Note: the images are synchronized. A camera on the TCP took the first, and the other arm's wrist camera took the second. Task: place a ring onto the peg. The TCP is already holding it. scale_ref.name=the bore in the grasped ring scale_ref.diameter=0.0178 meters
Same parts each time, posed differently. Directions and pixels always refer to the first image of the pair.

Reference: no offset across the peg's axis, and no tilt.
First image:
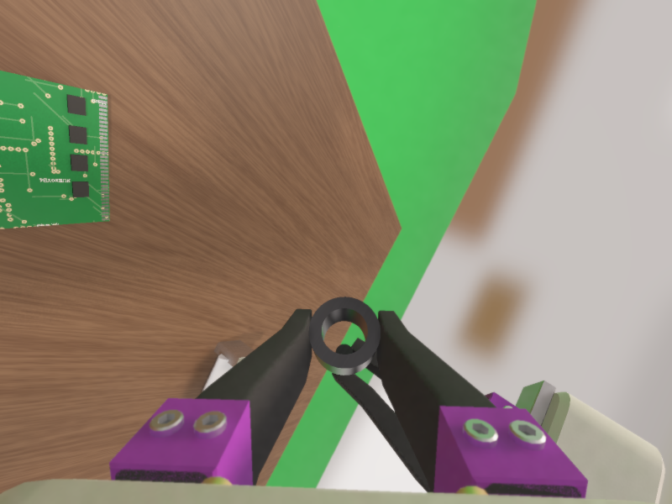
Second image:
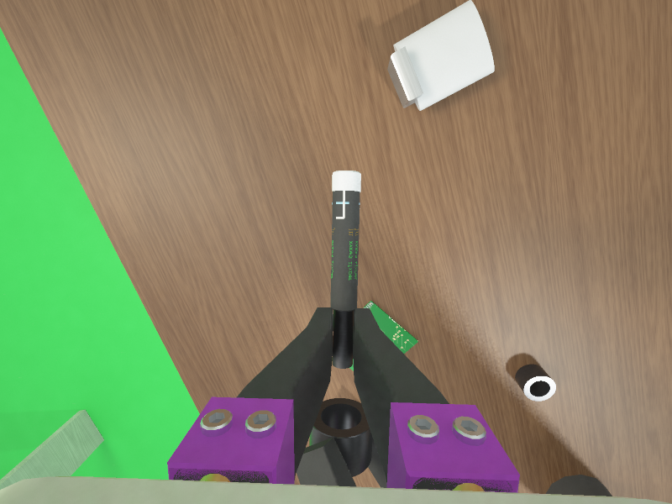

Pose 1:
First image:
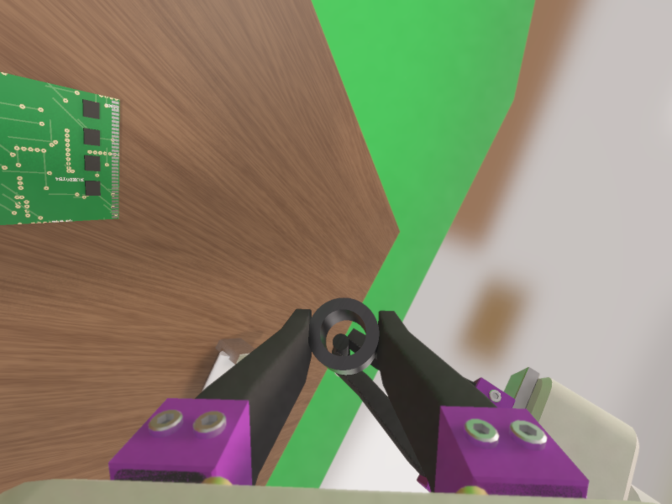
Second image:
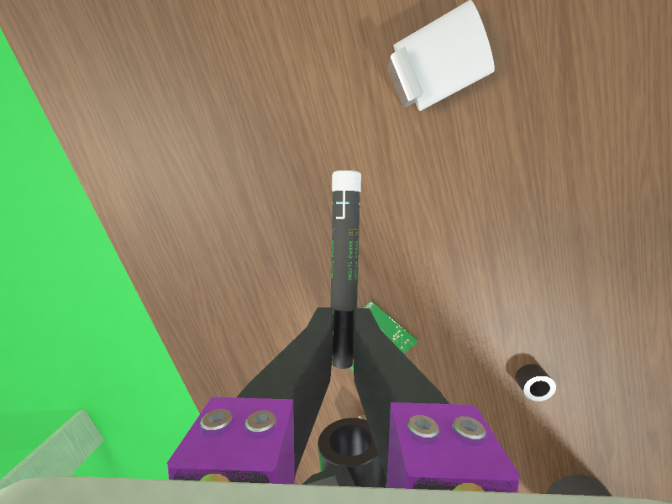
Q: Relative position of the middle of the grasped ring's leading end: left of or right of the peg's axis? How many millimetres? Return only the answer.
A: Right, 3 mm

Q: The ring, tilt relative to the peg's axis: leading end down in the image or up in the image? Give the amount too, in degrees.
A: Up, 4°
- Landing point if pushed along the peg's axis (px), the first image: [345, 355]

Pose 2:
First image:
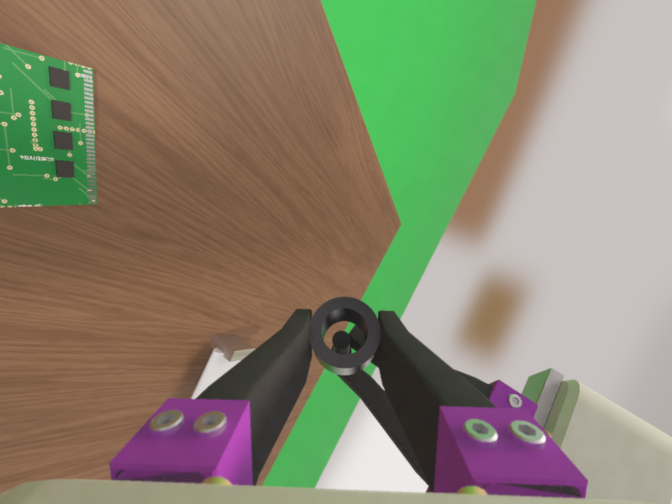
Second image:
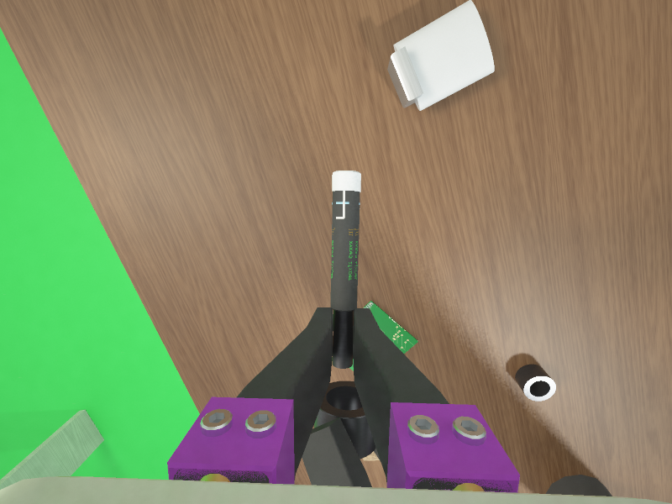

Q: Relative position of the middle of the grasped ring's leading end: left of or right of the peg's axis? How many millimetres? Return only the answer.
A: Right, 1 mm

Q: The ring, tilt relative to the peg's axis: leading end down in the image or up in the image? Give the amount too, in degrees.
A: 0°
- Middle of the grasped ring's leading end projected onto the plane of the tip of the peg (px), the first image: [344, 348]

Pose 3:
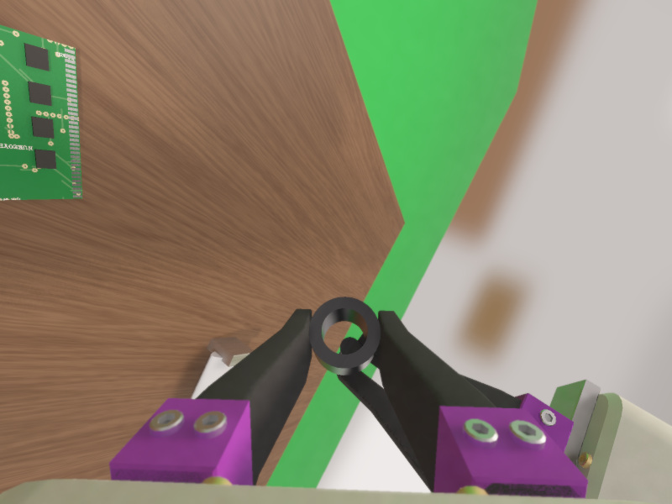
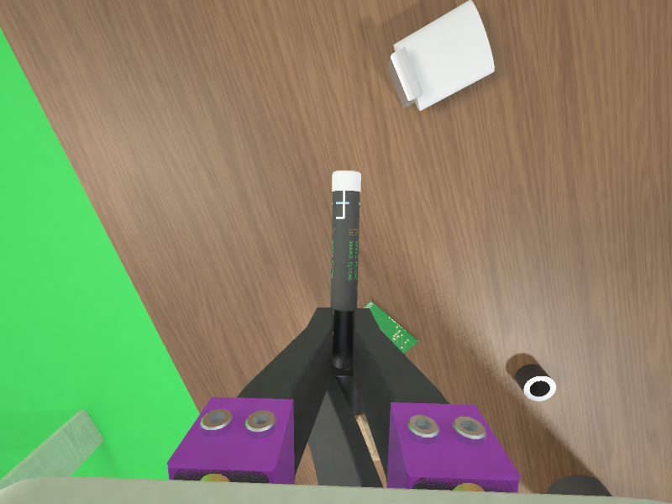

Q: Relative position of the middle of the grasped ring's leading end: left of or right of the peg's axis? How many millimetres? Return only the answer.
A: Left, 2 mm

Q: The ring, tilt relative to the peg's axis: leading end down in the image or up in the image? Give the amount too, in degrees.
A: 0°
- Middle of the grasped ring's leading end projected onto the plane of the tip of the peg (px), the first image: [344, 341]

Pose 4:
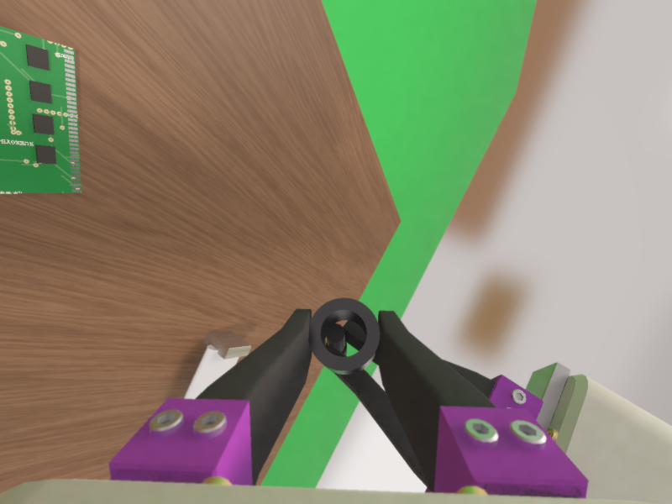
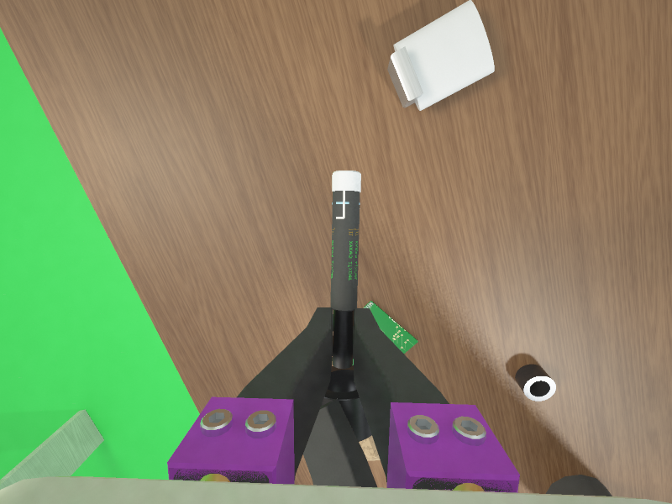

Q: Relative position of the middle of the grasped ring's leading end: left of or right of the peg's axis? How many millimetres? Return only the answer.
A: Right, 5 mm

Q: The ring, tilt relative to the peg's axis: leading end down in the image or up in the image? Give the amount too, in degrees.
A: Up, 3°
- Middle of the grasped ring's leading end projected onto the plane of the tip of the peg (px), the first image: [345, 342]
